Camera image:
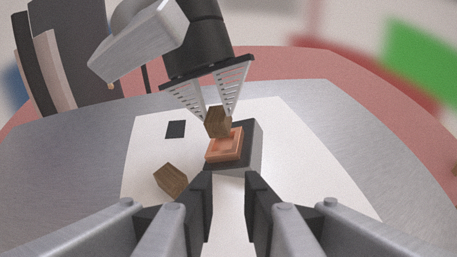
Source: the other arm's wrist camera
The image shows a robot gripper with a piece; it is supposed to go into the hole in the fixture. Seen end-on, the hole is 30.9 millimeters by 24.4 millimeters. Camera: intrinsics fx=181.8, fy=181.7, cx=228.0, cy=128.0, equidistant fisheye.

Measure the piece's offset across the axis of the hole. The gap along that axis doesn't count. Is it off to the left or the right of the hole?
right

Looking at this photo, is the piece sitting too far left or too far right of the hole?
It's sitting too far right.

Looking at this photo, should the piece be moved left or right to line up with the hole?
It should be moved left.

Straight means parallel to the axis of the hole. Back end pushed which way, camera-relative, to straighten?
Away from the camera.

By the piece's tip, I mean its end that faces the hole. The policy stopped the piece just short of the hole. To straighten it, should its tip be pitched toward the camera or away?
Its tip should be pitched toward the camera.
